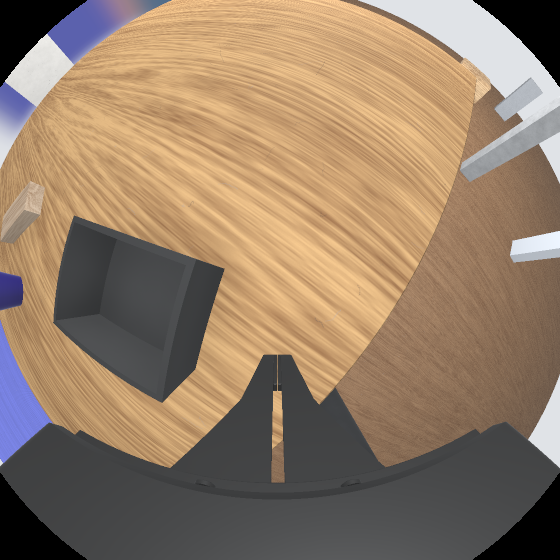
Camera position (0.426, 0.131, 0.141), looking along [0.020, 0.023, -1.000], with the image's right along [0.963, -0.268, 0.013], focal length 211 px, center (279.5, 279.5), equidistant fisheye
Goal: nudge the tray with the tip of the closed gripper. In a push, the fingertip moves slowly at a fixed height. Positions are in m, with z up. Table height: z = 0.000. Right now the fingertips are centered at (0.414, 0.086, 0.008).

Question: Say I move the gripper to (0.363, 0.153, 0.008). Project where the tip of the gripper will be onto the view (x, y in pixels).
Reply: (178, 280)

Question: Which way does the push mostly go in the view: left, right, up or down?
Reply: left

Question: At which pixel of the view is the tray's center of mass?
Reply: (132, 297)

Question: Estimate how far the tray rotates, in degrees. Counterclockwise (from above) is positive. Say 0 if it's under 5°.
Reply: 14
